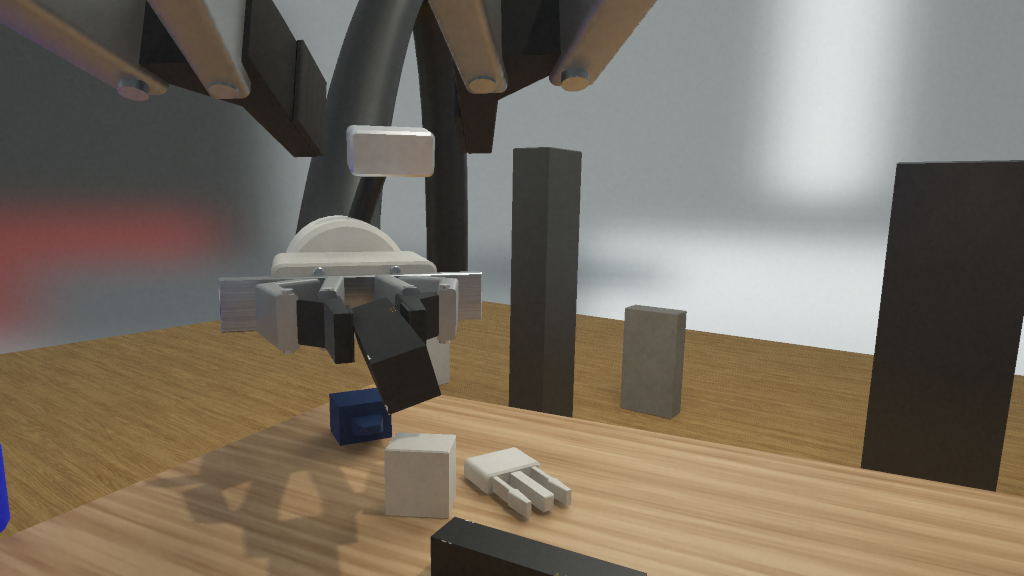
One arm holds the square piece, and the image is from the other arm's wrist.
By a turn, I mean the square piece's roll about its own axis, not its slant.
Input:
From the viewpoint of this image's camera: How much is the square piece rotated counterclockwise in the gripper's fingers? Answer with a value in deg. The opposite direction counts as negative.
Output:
+16.6
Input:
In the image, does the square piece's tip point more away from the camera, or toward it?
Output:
toward
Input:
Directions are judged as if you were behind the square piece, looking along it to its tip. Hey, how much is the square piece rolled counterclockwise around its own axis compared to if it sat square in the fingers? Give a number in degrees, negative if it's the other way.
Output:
-16.6
